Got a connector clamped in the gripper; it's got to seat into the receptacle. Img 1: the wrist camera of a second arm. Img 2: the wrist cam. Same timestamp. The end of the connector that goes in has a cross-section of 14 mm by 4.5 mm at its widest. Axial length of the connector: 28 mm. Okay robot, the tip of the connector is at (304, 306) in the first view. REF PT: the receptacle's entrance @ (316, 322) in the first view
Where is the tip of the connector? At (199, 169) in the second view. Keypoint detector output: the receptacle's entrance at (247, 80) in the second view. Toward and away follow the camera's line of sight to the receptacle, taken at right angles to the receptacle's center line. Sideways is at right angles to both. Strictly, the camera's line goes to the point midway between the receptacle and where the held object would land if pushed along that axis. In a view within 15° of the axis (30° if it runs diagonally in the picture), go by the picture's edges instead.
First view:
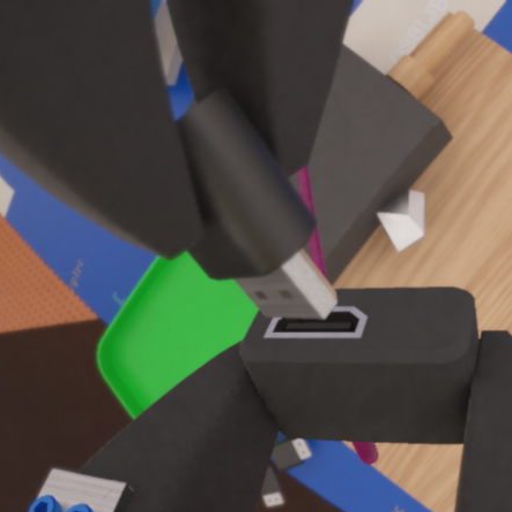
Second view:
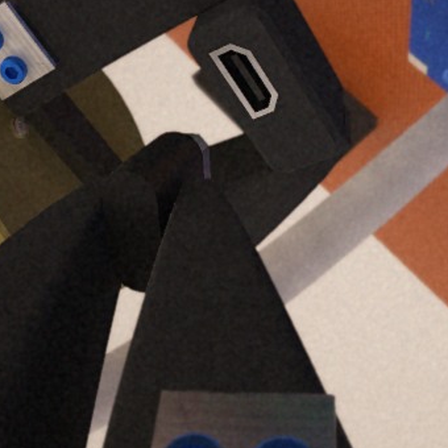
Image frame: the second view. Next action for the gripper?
Swing the connector's back end 15° right and 16° to the far side, pivoting on its tip. Twist it 25° counterclockwise, as seen from its back end. Move the connector 5 mm right and 13 mm to the near side. Then guide it straight in.
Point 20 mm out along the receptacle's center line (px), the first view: (281, 213)
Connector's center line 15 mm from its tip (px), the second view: (167, 201)
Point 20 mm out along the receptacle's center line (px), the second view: (233, 145)
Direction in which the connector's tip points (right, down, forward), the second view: [0.16, -0.37, 0.92]
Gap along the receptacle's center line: 14 mm
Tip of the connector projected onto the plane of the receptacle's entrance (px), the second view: (211, 125)
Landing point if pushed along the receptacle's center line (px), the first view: (331, 379)
